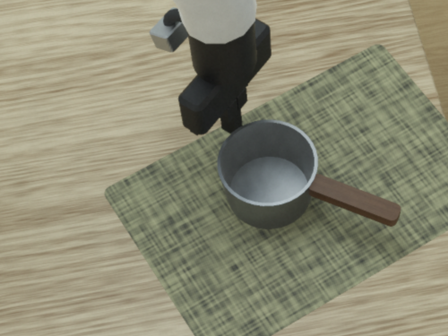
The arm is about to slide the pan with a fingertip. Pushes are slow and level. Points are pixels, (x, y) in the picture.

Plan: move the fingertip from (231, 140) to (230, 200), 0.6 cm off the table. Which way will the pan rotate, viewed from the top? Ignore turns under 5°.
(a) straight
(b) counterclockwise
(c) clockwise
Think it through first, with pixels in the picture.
In the picture, it goes mostly down.
The center of mass is at (274, 181). Projected to the push's height, it's at (274, 191).
The push's line passes left of the center of mass.
Pushing down, left of the center of mass, turns it counterclockwise.
Answer: b
